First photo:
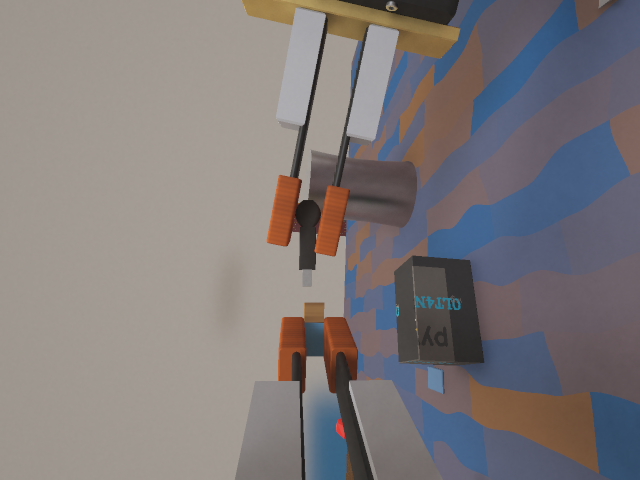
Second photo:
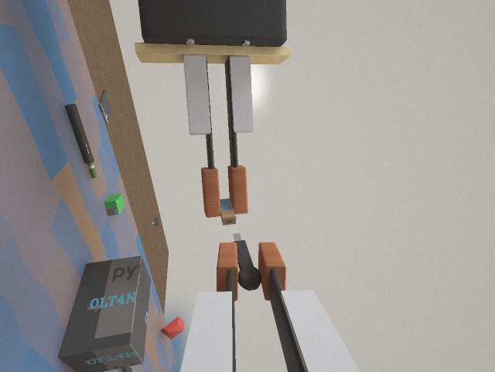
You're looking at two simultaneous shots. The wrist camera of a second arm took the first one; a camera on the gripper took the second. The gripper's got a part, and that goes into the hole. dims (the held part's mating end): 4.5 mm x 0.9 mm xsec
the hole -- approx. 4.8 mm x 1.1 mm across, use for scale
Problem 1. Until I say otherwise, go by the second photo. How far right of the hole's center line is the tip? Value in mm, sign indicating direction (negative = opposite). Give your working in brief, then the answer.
Tip at (236, 233), hole at (229, 221)
Gap along the axis ≈ 8.2 mm
Pushed straight in, it lands at (234, 226)
Its miss has a component of 3.0 px right
Scale that way ≈ 1.46 px/mm
Offset = 3.0 / 1.46 = 2.1 mm
=> 2.1
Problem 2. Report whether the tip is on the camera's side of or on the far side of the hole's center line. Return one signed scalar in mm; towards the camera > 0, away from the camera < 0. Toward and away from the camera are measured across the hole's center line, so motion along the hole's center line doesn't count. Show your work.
The second photo: tip at (236, 233), hole at (229, 221)
The first photo: tip at (307, 286), hole at (314, 302)
Let g be the gap along the axis, d the offset away from the second photo's camera, and s the offset to the right in the second photo
s ≈ 2.1 mm
In the second photo it looks 9.2 mm out along the axis: 0.64 g + 0.77 d - 0.01 s = 9.2
In the first photo it looks 7.9 mm out along the axis: 1.0 g - 0.06 d + 0.02 s = 7.9
Solving: g = 8.2 mm, d = 5.2 mm
=> -5.2
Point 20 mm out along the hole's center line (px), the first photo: (314, 261)
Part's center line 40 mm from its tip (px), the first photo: (308, 208)
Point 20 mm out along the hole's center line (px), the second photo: (235, 241)
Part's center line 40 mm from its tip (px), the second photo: (250, 281)
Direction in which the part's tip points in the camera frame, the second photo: [-0.23, -0.51, 0.83]
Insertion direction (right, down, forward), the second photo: [-0.23, -0.51, 0.83]
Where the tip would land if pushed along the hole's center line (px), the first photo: (306, 303)
